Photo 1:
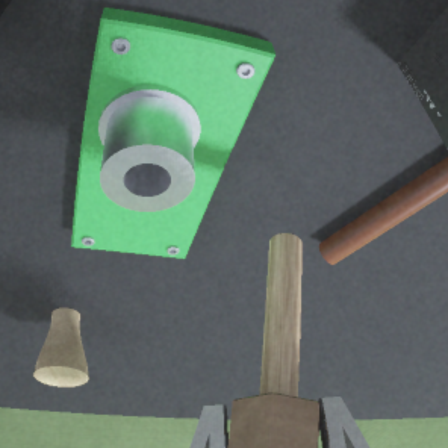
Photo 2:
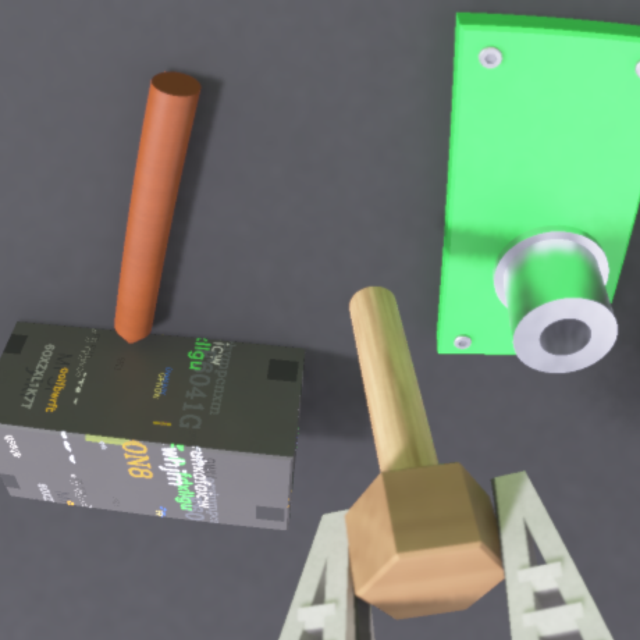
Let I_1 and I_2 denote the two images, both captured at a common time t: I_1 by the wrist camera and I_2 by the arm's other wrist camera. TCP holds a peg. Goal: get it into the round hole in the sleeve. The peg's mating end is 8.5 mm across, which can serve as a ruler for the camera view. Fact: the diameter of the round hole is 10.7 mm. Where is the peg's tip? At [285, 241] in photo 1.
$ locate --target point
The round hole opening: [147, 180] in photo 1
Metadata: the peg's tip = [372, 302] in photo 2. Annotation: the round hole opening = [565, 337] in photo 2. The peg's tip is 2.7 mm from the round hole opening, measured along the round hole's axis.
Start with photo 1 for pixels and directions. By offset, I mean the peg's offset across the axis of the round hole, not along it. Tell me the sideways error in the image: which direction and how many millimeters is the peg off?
Right, 31.5 mm
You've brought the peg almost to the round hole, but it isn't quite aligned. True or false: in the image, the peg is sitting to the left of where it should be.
False
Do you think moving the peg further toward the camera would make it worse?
No
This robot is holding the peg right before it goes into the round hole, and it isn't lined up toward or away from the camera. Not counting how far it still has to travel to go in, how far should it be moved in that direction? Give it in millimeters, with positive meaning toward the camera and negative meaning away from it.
+24.4 mm
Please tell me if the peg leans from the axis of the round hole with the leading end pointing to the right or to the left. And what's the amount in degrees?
Right, 10.1 deg
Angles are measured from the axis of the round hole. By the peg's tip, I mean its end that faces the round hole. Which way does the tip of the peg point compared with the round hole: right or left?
Right
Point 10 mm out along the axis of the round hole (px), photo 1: [146, 214]
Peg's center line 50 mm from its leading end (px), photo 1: [276, 432]
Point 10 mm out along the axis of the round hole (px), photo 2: [573, 375]
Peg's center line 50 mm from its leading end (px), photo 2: [424, 537]
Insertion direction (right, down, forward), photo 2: [0.04, -0.75, 0.66]
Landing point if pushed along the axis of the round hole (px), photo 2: [372, 293]
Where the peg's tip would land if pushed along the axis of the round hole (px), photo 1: [284, 233]
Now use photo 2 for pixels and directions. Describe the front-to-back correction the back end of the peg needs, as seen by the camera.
Leaning away from the camera
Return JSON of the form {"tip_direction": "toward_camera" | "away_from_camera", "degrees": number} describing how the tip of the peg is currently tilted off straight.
{"tip_direction": "away_from_camera", "degrees": 2.1}
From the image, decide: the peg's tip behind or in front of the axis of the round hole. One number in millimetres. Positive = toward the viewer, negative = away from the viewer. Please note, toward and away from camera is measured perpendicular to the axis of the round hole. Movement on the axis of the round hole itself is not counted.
17.4
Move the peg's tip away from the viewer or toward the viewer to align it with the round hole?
Away
